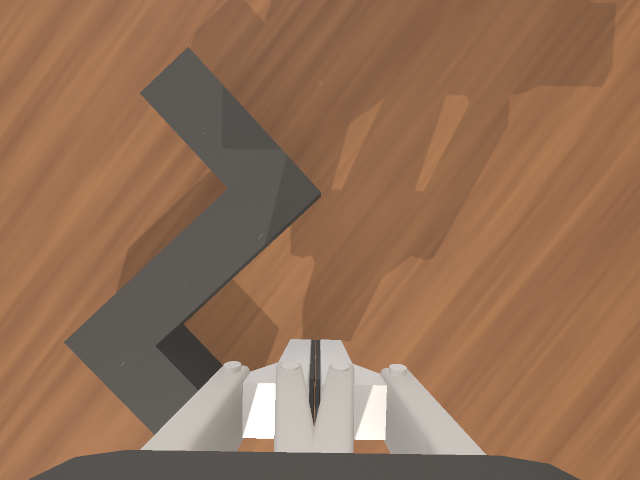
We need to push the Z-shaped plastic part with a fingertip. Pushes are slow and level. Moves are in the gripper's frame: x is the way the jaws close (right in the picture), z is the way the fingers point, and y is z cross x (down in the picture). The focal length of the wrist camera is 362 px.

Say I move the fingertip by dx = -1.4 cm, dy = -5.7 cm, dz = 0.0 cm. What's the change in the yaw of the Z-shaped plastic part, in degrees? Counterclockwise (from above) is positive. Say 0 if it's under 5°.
20
